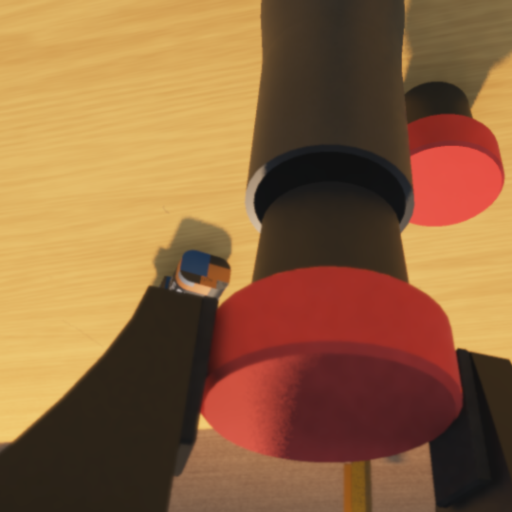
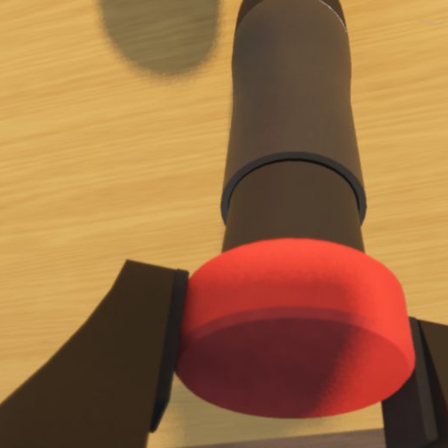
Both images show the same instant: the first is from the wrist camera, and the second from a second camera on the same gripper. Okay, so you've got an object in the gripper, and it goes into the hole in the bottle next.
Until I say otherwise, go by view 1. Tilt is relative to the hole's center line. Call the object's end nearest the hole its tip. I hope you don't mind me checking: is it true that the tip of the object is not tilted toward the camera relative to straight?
Yes

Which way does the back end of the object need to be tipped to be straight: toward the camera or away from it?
The back end needs to be tipped away from the camera.

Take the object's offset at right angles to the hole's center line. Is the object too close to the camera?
No.

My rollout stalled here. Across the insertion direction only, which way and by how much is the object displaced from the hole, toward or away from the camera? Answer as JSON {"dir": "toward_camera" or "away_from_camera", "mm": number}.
{"dir": "away_from_camera", "mm": 3.2}

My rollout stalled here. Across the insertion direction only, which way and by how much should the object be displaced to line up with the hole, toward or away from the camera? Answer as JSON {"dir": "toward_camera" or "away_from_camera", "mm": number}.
{"dir": "toward_camera", "mm": 3.2}
